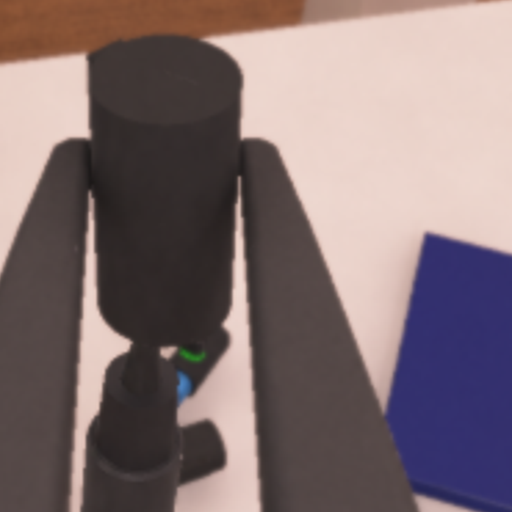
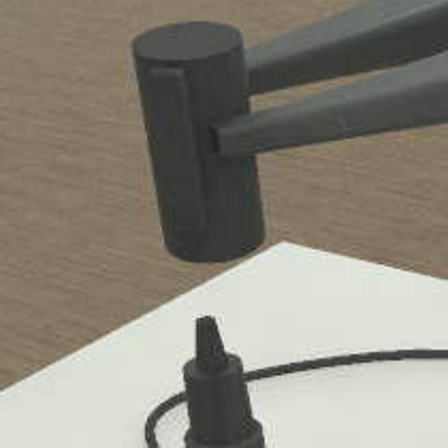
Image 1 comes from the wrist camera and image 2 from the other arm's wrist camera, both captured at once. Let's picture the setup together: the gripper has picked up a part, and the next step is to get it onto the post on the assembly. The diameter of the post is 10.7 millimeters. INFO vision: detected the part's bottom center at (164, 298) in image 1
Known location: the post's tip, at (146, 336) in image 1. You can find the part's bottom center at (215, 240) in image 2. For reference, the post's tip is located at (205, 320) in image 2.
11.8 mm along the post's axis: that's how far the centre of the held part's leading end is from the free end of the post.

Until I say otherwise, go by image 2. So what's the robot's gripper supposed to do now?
Tilt the part's upper end 5° away from the camera, pivoting on its bottom. Shift the part 3 mm left and 3 mm toward the camera. Then push it straight on.
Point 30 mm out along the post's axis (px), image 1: (166, 154)
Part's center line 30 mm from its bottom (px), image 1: (165, 89)
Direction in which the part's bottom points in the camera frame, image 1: [0.00, 0.80, 0.61]
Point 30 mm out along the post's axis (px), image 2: (175, 134)
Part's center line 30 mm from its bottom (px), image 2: (188, 51)
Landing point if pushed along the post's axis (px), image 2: (225, 309)
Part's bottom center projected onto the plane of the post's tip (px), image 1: (156, 365)

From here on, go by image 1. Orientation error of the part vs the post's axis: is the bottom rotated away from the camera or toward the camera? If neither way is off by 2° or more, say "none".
none
